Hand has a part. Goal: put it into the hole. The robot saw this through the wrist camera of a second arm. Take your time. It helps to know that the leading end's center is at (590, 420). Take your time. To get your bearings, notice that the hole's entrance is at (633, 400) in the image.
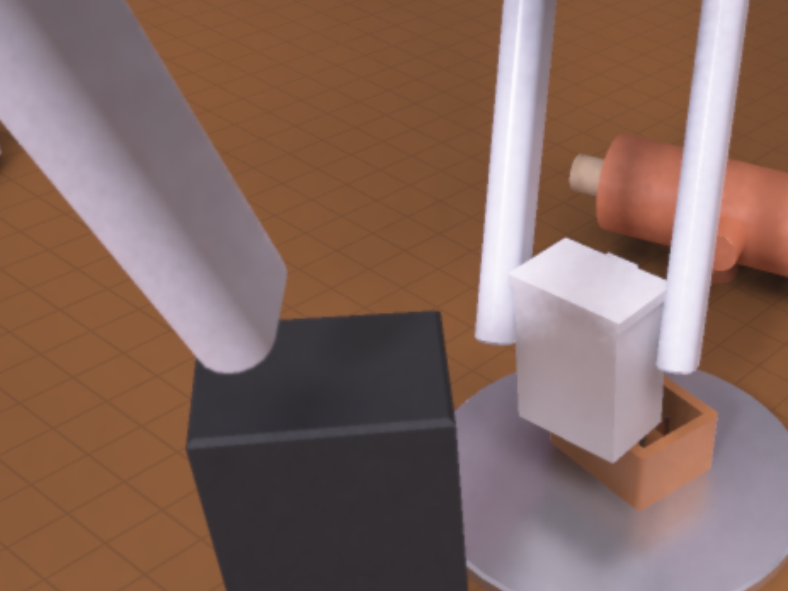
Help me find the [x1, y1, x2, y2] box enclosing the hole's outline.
[564, 357, 703, 448]
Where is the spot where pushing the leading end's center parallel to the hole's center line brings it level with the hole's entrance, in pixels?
(590, 422)
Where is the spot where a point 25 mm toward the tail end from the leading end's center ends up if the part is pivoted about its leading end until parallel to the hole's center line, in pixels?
(593, 305)
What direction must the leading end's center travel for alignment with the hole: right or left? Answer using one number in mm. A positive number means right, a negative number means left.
7.7
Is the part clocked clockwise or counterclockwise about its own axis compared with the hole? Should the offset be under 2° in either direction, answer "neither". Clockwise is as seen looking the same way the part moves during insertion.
Counterclockwise
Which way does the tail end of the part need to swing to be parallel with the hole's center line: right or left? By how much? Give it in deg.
Right, 1°
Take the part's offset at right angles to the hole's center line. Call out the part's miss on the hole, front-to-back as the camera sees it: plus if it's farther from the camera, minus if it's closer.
-6.7 mm
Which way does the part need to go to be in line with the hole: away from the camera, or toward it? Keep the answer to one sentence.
It needs to go away from the camera.
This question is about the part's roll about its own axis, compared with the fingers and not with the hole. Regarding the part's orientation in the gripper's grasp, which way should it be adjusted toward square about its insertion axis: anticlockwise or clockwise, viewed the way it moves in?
Anticlockwise
